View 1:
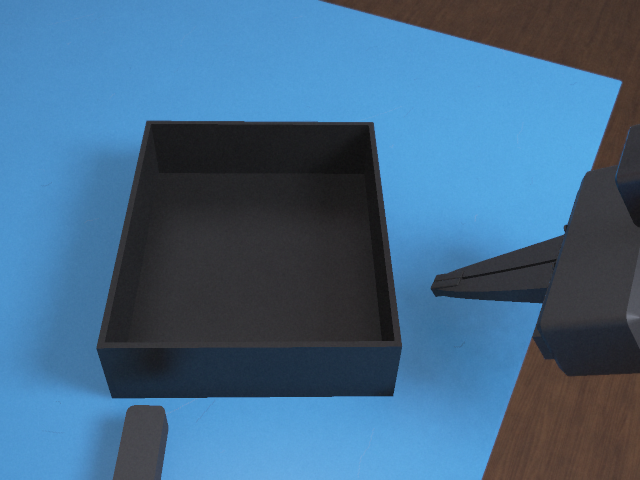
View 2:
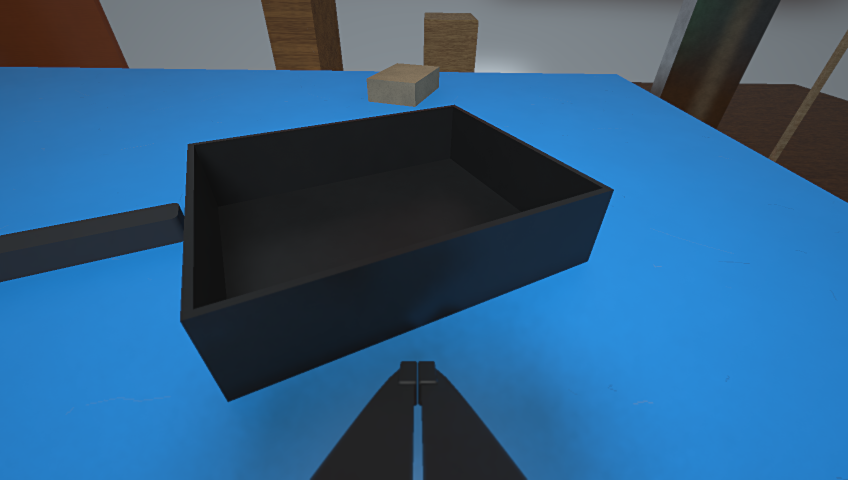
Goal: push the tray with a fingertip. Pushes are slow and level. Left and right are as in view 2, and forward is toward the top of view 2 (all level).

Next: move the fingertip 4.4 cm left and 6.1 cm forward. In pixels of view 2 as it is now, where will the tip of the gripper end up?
(337, 270)

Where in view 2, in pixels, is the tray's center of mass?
(382, 213)

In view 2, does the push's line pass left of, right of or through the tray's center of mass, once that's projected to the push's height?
Left of it

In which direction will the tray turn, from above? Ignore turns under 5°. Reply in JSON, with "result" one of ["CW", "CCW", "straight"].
{"result": "CW"}
